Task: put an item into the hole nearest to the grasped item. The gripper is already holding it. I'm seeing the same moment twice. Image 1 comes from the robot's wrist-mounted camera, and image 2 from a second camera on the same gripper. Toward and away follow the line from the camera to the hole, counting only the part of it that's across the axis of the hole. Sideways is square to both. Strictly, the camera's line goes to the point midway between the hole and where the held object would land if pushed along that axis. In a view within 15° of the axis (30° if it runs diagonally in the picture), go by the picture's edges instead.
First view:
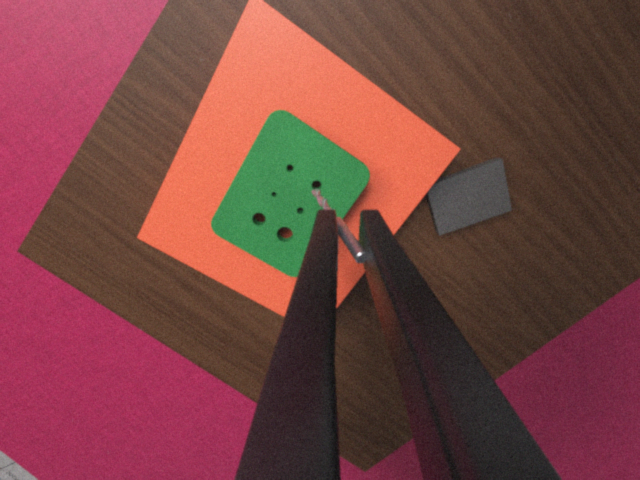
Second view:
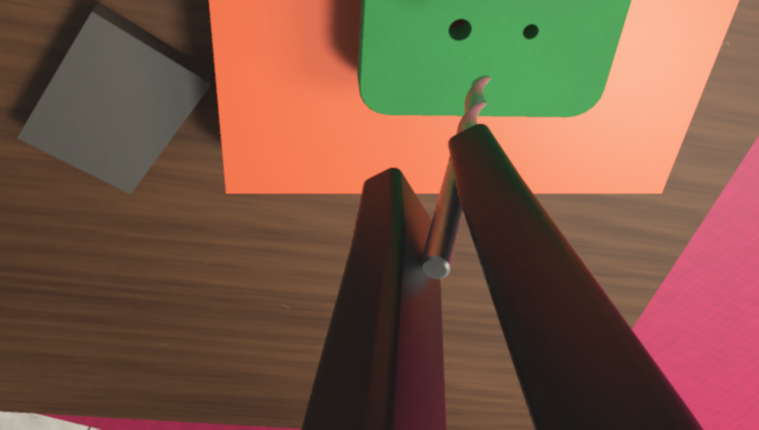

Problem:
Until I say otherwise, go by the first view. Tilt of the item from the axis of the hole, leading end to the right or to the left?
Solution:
Left
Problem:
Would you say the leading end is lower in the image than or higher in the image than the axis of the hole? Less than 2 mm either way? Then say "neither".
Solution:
neither
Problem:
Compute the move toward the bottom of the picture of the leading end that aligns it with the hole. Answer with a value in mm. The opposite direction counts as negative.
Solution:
1.5
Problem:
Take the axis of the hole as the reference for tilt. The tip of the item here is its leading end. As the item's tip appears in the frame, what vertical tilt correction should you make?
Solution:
Tip tilted down
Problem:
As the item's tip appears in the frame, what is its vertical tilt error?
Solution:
Tip tilted up
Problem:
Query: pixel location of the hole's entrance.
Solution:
(316, 185)
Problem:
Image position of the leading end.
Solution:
(316, 191)
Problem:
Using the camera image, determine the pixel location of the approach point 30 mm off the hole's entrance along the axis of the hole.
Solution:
(315, 198)
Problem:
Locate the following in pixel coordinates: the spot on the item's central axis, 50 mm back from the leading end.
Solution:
(353, 246)
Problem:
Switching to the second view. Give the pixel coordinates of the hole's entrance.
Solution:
(460, 29)
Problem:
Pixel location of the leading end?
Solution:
(481, 81)
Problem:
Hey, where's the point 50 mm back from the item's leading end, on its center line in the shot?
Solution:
(442, 236)
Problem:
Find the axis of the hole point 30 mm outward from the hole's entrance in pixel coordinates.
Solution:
(487, 97)
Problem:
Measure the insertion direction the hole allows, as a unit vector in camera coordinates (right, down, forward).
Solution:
[-0.09, -0.63, 0.77]
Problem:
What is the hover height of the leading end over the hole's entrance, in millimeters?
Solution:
21.2 mm
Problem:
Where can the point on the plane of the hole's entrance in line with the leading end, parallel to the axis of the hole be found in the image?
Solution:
(462, 35)
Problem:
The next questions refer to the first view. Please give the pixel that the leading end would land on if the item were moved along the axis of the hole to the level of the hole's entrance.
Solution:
(316, 182)
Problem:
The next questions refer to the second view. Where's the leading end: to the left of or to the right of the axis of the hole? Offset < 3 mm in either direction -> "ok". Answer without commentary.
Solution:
ok
